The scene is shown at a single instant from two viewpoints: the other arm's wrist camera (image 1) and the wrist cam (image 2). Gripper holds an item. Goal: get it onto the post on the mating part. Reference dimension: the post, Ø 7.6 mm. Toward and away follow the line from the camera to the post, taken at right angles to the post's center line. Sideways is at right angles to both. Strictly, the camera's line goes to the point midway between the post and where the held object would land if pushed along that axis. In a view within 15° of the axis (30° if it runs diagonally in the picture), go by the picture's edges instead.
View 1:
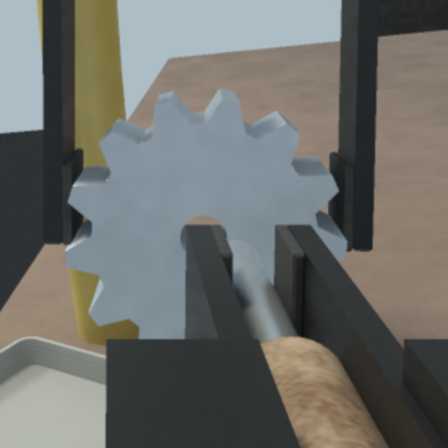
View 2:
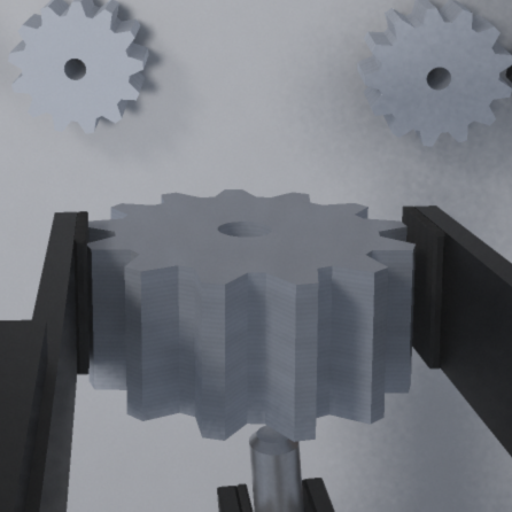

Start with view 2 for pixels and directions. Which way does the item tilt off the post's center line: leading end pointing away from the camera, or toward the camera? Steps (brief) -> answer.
If it were straight, the item would be seen about 62° from end-on
It's seen about 66° from end-on
Its back end leans 66 - 62 = 4° away from the camera, so its leading end points toward the camera
=> Toward
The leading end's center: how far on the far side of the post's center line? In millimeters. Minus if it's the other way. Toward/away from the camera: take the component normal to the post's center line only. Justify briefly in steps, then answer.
View 2: leading end at [244, 361], post at [273, 433]
View 1: leading end at [203, 238], post at [234, 261]
Let g be the gap along the axis, d the offset away from view 2's camera, and s the offset to the right in view 2
s ≈ -3.5 mm
In view 2 it looks 10.3 mm out along the axis: 0.85 g + 0.52 d + 0.01 s = 10.3
In view 1 it looks 5.4 mm out along the axis: 0.32 g - 0.91 d - 0.25 s = 5.4
Solving: g = 12.5 mm, d = -0.6 mm
=> -0.6
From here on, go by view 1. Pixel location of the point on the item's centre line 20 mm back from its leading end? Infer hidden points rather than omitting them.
[202, 213]
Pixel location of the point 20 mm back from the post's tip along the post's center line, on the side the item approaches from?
[220, 226]
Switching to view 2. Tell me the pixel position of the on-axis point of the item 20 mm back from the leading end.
[244, 232]
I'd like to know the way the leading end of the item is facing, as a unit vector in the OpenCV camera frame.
[0.02, 0.99, 0.15]
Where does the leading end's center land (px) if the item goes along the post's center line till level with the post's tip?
[250, 436]
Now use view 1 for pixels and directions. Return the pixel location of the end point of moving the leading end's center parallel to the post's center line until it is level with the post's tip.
[211, 260]
